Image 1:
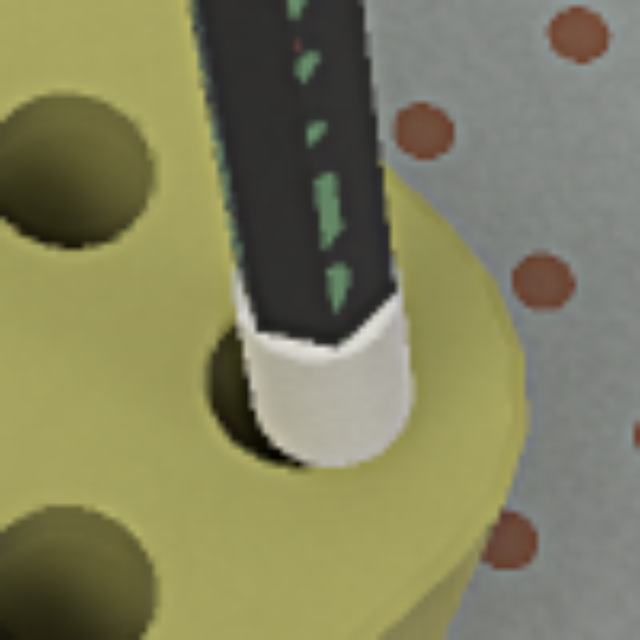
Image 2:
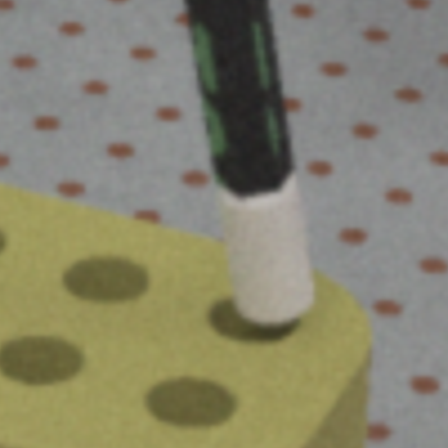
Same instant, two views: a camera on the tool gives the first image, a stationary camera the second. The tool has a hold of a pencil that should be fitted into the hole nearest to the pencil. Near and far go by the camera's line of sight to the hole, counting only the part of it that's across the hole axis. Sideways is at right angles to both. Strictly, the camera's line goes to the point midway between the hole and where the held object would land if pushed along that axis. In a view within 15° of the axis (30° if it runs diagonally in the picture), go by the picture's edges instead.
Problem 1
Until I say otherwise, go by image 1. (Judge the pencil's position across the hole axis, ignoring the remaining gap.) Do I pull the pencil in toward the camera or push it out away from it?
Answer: Push it out away from the camera, 1 mm.
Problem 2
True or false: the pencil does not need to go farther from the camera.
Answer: False
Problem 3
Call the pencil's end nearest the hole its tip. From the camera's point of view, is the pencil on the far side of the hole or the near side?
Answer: The near side
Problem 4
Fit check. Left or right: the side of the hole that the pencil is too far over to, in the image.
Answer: Right
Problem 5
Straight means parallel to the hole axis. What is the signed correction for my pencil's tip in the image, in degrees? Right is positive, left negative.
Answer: -10.2°
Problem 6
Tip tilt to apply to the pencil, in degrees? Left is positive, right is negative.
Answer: +10.2°
